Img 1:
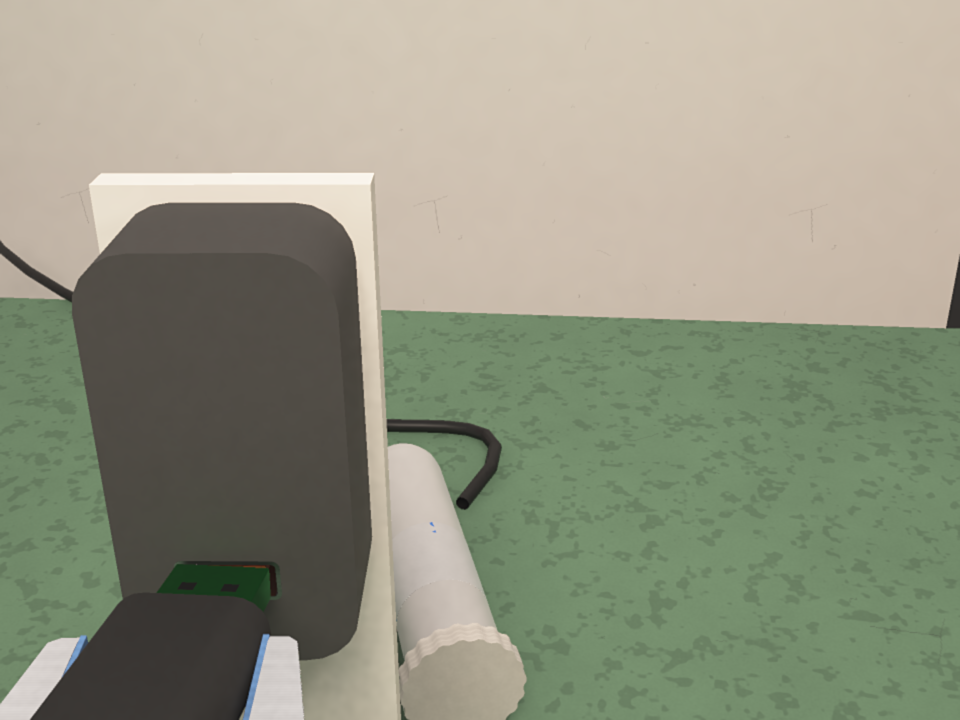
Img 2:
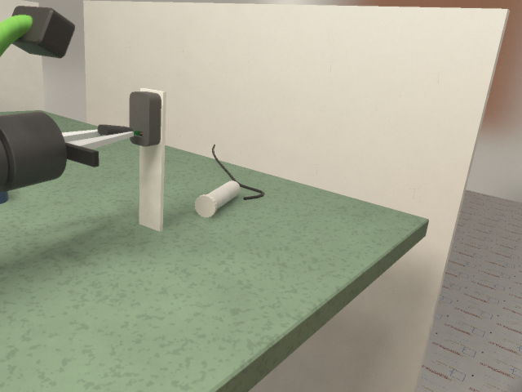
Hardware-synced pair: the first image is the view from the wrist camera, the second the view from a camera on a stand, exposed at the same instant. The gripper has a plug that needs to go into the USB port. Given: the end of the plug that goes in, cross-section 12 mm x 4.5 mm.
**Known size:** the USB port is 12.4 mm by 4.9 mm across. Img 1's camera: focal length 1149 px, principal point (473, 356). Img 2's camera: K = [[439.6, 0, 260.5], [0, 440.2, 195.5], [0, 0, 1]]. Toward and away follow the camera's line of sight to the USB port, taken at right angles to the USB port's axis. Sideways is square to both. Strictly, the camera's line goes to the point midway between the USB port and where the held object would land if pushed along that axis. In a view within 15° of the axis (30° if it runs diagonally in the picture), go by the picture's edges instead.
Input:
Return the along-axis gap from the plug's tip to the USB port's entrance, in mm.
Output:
1.7 mm
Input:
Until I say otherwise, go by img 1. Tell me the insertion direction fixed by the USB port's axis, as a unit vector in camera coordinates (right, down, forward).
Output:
[0.02, -0.44, 0.90]
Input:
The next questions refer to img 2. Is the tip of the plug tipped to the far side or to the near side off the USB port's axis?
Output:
near side
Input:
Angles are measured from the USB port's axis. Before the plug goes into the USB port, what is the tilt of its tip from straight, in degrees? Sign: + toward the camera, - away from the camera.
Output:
+2°
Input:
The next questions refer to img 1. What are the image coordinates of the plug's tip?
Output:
(223, 580)
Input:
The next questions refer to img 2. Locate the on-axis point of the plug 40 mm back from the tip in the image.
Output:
(106, 130)
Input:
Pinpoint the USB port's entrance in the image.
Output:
(138, 133)
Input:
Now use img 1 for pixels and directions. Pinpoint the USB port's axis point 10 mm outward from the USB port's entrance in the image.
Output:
(210, 631)
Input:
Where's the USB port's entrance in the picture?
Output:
(228, 580)
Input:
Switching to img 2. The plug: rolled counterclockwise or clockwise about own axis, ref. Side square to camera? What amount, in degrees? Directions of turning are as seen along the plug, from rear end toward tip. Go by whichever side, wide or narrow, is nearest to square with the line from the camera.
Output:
Unclear from this view: somewhere between 32° clockwise and 1° clockwise. I'd look again from closer, or from another side.
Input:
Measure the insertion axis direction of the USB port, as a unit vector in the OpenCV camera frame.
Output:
[0.53, -0.21, 0.82]
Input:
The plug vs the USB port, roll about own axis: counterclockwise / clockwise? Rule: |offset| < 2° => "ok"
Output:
ok
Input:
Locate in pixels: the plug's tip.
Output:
(137, 132)
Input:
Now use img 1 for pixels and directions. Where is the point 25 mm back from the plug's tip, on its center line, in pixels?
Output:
(153, 695)
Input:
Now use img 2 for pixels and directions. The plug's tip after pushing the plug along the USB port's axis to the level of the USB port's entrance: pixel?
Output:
(138, 132)
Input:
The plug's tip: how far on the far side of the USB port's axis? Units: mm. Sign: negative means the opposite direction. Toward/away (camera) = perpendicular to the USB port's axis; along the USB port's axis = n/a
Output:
-0.2
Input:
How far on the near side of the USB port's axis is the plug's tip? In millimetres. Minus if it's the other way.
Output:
+0.2
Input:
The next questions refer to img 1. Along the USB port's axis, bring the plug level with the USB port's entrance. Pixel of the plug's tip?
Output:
(226, 572)
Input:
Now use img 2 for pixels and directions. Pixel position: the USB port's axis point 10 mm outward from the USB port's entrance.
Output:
(131, 134)
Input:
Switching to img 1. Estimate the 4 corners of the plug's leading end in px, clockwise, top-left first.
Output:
(176, 562), (269, 566), (271, 598), (178, 594)
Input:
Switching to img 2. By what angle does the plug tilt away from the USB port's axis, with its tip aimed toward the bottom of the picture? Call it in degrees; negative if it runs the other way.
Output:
+9
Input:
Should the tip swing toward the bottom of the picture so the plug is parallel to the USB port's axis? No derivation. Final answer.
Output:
no
